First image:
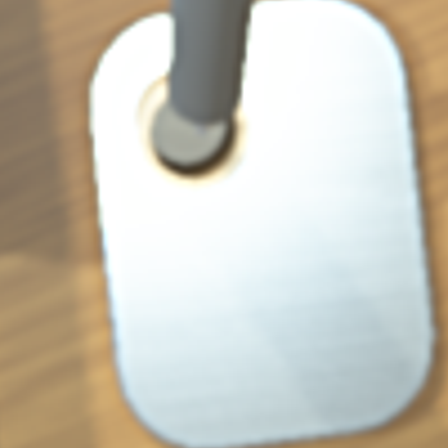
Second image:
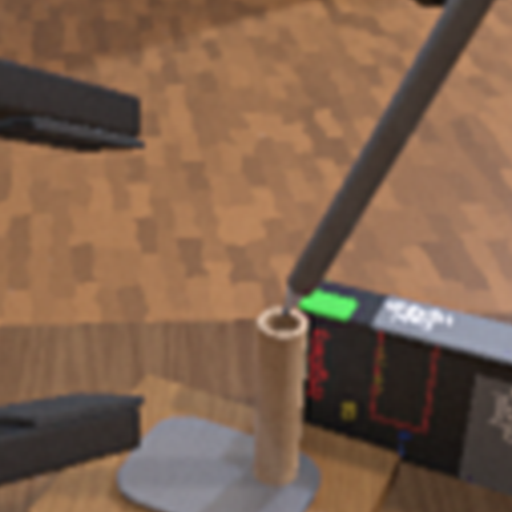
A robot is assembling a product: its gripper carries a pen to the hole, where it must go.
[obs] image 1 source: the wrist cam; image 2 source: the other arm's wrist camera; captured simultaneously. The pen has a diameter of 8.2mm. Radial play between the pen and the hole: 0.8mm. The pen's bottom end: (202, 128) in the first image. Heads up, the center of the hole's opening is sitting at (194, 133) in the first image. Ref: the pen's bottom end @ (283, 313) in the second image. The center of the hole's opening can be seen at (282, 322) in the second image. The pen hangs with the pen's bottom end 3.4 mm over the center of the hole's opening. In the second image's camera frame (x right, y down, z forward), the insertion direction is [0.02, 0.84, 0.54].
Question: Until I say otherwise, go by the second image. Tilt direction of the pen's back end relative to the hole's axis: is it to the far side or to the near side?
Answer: near side

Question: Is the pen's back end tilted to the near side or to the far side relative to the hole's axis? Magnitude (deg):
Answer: near side, 11°

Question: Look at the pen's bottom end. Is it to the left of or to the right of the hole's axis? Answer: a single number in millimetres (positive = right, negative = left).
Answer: 0.2
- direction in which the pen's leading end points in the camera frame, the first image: [-0.06, 0.53, 0.85]

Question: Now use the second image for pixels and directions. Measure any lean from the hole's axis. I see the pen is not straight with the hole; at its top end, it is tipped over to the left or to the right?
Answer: It is tipped to the right.

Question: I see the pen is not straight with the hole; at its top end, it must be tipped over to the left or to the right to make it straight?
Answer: It must be tipped to the left.
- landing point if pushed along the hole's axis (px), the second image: (283, 324)
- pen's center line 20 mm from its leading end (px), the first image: (208, 55)

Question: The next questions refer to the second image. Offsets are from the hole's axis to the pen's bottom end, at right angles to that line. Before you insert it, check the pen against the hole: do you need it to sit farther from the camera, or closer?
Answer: Farther
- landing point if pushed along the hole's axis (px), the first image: (201, 127)
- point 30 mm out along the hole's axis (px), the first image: (203, 144)
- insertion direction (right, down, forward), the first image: [-0.07, 0.16, 0.99]
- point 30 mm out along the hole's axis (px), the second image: (287, 224)
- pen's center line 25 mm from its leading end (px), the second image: (322, 249)
